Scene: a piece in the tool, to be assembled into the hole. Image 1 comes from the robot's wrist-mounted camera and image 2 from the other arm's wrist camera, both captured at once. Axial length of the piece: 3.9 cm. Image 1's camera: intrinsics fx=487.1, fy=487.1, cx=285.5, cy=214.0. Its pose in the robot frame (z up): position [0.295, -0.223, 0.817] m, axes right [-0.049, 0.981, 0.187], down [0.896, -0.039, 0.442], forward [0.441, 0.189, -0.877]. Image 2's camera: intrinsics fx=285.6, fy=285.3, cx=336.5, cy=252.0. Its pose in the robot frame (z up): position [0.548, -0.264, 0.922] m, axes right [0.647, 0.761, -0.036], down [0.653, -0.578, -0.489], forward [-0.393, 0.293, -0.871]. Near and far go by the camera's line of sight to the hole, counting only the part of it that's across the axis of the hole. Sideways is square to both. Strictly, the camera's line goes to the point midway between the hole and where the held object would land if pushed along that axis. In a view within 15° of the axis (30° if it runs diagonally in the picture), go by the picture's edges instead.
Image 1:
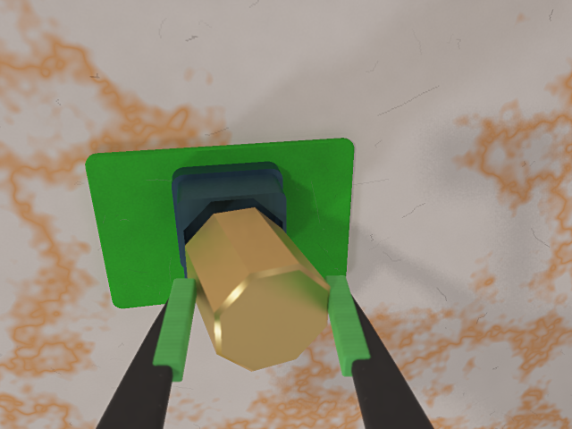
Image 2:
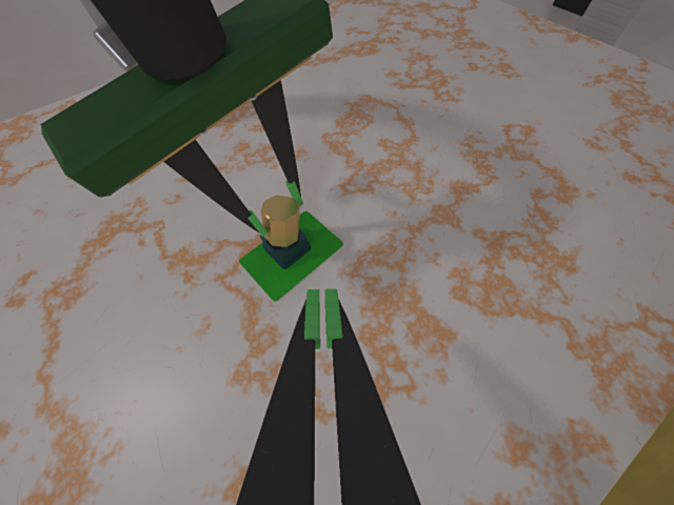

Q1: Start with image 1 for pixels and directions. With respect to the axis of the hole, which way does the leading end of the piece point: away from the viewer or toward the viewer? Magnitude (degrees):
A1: 2° toward
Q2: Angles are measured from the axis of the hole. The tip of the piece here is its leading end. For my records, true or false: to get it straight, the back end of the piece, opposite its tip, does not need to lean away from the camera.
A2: True
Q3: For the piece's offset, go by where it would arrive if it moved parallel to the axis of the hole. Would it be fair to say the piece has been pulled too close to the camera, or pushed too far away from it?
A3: pushed
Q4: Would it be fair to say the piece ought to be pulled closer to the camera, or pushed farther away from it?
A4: pulled
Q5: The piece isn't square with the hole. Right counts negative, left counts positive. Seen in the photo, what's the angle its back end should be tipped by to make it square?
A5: 11°
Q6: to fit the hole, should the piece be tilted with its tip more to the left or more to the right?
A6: right
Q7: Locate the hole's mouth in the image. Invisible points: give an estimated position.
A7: (234, 243)
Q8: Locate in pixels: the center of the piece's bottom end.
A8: (234, 253)
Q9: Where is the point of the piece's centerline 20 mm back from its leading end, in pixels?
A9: (253, 284)
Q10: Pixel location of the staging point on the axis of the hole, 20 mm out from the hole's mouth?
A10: (240, 275)
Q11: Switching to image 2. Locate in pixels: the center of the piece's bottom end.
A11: (282, 234)
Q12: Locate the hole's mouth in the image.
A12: (283, 236)
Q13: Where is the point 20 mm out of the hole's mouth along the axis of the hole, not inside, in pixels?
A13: (279, 225)
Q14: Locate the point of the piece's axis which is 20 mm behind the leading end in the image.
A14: (281, 221)
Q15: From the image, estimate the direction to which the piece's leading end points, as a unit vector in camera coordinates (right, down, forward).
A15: [-0.11, 0.60, 0.79]
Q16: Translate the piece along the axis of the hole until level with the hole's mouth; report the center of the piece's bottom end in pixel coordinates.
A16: (283, 236)
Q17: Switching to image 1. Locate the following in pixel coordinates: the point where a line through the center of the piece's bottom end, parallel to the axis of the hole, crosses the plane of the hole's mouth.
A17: (233, 246)
